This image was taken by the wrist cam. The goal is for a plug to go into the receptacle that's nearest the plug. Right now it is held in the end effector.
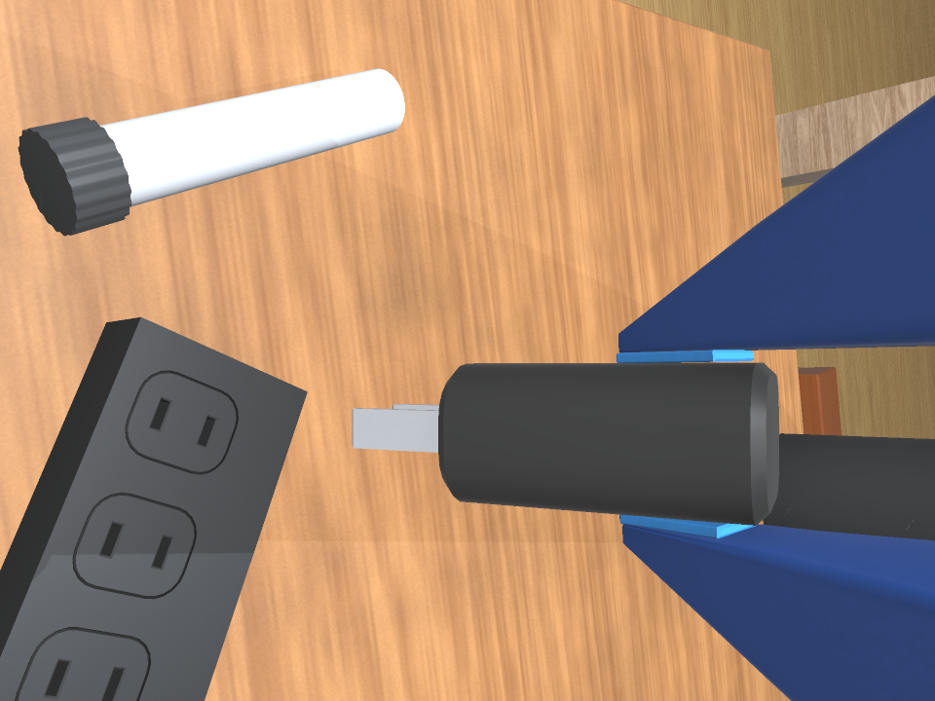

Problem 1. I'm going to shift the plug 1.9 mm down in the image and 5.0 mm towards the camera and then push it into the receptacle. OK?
No. That move goes the wrong way. Tilt the plug's tail end 20° towards the camera, pivoting on its tip. Twist it 23° clockwise, as seen from its tail end. Move the plug 1.9 mm down in the image and 5.0 mm away from the camera. Then push it straight in.
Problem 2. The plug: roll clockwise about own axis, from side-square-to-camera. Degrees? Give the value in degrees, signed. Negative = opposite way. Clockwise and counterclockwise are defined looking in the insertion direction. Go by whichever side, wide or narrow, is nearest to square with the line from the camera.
-5
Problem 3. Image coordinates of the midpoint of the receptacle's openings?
(184, 423)
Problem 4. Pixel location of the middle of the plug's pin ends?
(374, 424)
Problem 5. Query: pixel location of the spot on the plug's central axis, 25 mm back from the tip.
(513, 430)
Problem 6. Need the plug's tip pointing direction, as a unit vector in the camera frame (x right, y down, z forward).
[-0.91, 0.01, 0.42]
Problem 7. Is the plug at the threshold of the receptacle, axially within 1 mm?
no
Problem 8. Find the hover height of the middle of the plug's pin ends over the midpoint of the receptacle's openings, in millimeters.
80.3
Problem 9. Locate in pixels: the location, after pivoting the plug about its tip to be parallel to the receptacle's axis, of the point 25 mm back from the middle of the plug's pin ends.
(481, 430)
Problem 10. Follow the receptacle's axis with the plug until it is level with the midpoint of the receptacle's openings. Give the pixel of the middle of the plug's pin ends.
(165, 414)
